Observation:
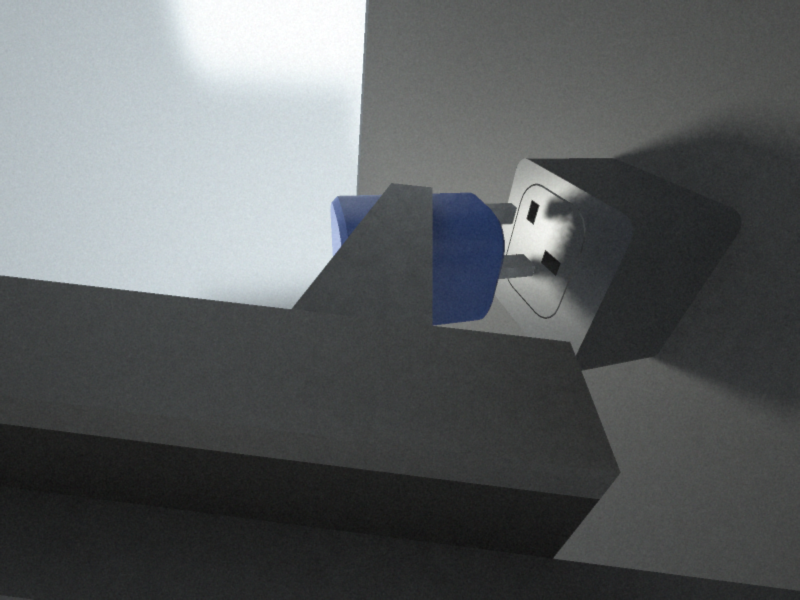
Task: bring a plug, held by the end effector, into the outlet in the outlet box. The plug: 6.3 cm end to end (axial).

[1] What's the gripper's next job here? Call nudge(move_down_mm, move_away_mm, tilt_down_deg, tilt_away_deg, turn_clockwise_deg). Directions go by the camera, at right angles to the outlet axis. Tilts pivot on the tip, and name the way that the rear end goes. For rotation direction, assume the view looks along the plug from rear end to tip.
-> nudge(0.0, -0.3, 1, -1, 0)

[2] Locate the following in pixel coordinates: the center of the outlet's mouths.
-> [538, 252]

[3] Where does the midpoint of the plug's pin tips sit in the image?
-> [518, 253]

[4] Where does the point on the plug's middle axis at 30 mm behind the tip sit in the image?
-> [438, 259]

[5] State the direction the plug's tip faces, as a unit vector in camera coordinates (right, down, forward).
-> [0.96, -0.10, 0.26]

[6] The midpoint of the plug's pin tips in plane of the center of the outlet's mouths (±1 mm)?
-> no

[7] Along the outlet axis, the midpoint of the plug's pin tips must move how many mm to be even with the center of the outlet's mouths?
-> 8.1 mm

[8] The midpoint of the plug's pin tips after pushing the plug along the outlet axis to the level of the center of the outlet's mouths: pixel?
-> [538, 252]

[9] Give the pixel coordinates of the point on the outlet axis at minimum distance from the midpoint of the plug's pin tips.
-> [518, 253]
